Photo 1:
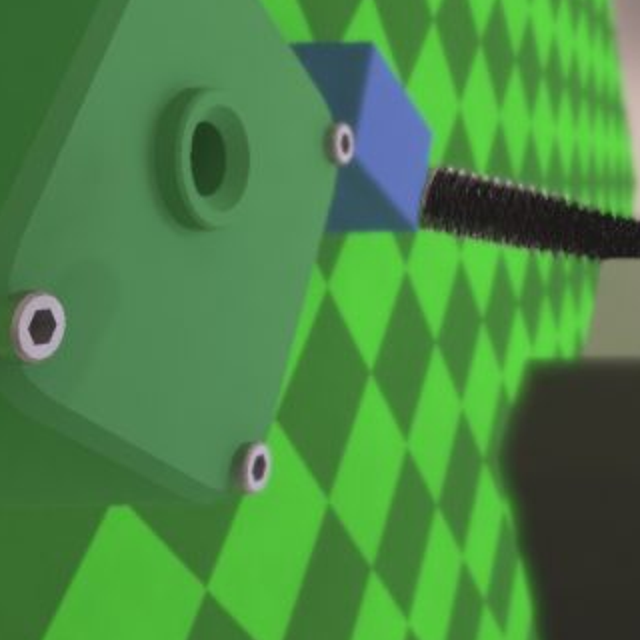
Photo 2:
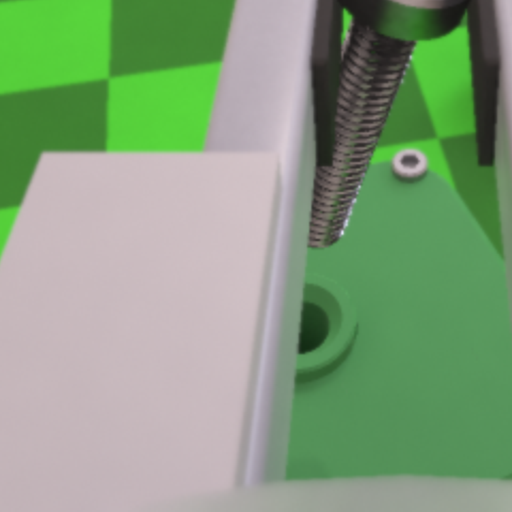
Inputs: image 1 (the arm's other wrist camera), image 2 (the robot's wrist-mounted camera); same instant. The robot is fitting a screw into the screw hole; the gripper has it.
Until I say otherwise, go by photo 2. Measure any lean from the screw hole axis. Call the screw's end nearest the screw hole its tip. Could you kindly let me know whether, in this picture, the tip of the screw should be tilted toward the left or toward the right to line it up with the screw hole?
The tip should be tilted toward the right.
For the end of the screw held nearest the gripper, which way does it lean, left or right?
right
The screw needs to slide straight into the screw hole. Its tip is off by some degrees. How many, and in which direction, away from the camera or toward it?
4 degrees, away from the camera.
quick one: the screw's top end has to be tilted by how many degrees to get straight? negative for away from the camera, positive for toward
-4°
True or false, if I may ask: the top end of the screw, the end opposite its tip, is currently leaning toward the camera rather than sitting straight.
True
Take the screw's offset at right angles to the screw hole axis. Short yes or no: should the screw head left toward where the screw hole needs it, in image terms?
Yes
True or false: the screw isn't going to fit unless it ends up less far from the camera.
False
